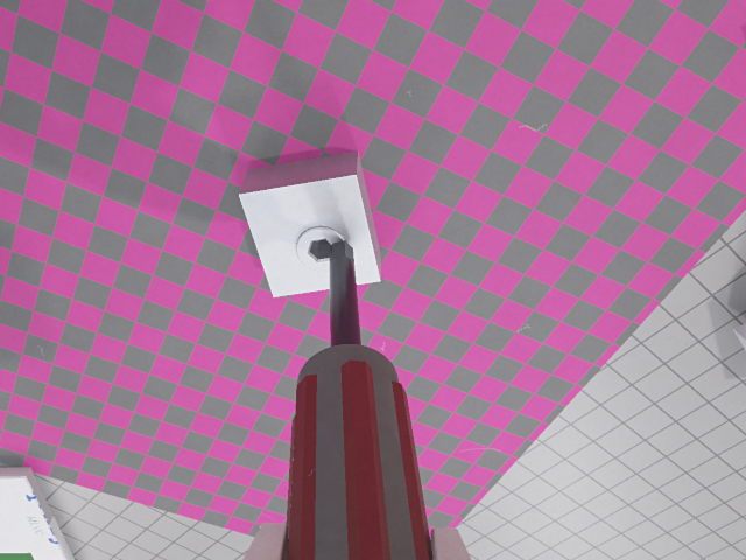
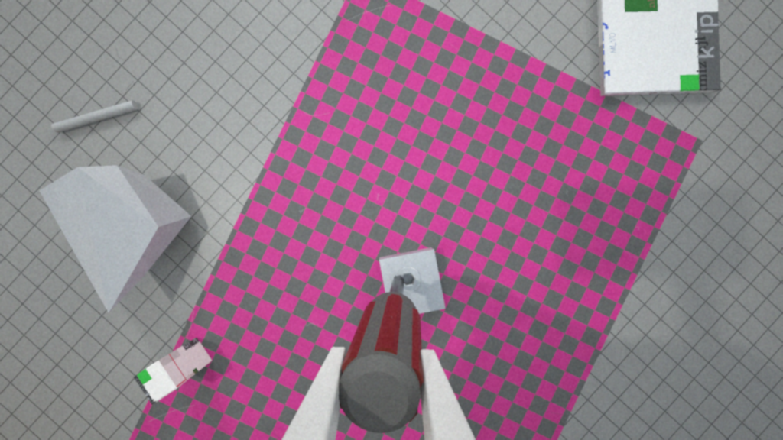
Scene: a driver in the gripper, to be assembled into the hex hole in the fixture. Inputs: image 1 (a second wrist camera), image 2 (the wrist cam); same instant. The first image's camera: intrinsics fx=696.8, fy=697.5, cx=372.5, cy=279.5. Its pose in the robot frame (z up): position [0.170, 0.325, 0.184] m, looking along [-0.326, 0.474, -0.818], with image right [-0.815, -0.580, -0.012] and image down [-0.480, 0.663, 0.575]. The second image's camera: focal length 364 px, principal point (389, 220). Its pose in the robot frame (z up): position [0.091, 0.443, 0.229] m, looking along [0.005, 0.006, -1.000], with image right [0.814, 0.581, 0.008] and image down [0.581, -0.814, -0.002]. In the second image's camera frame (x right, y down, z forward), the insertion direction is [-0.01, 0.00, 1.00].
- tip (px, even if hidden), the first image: (341, 250)
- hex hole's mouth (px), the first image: (321, 250)
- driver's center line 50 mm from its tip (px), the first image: (346, 354)
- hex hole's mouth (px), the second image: (408, 279)
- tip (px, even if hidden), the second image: (398, 280)
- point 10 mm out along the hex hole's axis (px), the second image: (409, 282)
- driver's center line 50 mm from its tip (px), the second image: (393, 308)
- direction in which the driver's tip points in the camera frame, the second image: [0.07, -0.09, 0.99]
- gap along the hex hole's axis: 0 mm
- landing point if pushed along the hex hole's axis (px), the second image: (398, 280)
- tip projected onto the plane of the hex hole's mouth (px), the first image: (341, 249)

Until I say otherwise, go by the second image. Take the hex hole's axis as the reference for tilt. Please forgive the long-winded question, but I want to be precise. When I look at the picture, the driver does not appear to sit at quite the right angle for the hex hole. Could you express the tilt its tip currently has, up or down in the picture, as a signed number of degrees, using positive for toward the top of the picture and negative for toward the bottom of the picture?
+5°

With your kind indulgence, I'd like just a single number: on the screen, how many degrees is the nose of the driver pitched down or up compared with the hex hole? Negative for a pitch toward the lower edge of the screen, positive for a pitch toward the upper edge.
+5°

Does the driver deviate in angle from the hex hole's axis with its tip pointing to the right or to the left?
right

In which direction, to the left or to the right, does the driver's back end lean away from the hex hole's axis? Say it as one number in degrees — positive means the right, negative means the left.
-4

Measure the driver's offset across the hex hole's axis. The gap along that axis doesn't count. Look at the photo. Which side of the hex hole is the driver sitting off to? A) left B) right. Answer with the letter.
A

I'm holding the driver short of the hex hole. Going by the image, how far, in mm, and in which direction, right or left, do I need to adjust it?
6 mm, right
